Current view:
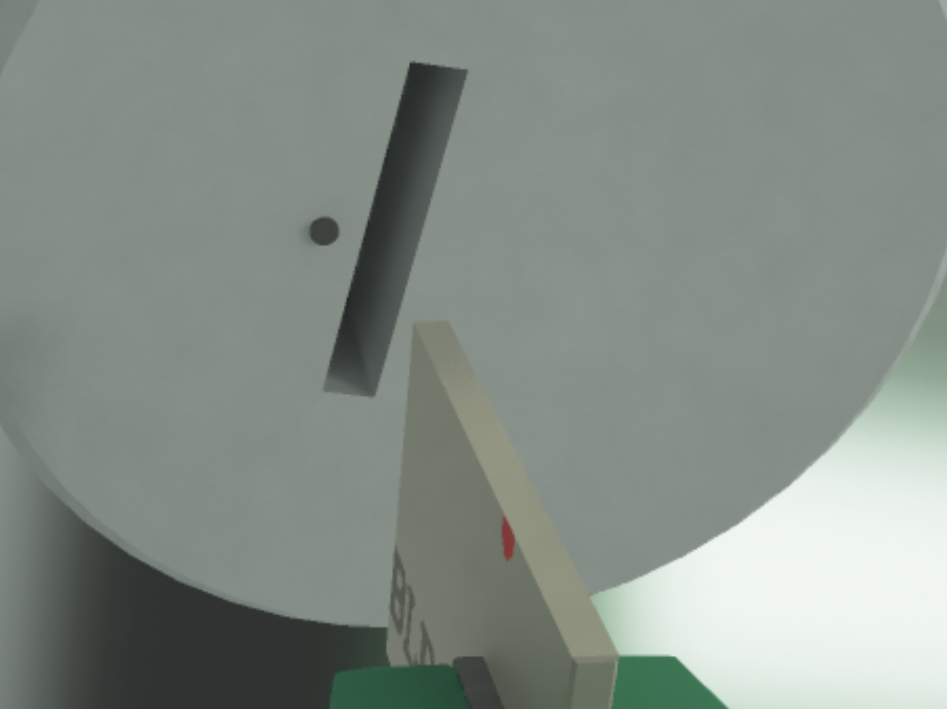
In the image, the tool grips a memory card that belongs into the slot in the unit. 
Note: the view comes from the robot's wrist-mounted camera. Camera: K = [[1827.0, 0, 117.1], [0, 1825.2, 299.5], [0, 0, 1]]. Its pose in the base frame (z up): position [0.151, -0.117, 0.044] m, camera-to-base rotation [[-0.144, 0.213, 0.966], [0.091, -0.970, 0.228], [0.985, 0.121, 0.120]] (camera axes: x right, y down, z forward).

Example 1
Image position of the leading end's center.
(415, 491)

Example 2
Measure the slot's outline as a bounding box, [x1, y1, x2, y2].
[322, 61, 468, 397]

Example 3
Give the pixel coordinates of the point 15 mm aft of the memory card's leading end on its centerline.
(475, 641)

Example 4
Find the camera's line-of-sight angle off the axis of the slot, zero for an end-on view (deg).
31 deg

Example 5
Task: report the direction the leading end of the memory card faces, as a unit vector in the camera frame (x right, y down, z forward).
[-0.07, -0.45, 0.89]

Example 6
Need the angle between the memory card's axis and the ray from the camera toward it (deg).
35 deg

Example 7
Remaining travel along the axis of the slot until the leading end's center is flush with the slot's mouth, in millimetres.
18.1 mm

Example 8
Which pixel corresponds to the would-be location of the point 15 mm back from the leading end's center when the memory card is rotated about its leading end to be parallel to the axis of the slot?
(464, 656)

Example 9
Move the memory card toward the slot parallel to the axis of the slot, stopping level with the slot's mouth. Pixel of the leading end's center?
(368, 337)

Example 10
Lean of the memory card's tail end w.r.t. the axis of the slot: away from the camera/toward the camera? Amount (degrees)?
toward, 3 deg

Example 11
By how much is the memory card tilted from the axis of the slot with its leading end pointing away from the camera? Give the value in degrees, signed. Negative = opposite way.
3

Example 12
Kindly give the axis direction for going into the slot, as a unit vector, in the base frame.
[0.73, 0.69, 0.00]

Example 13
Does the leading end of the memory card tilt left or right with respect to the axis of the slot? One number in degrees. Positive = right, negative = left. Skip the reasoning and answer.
-3

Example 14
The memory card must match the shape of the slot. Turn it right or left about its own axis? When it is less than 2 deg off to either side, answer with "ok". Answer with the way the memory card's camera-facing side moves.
right

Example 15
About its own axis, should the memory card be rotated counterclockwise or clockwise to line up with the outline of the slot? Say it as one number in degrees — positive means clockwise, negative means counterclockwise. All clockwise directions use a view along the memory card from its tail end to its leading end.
9

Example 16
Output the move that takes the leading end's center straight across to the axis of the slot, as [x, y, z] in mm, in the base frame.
[-5.5, 5.8, -0.3]

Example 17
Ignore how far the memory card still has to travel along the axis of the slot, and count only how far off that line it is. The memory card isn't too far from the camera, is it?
Yes, it is.

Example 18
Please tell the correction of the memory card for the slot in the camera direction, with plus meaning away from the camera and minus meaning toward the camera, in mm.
-7.1 mm
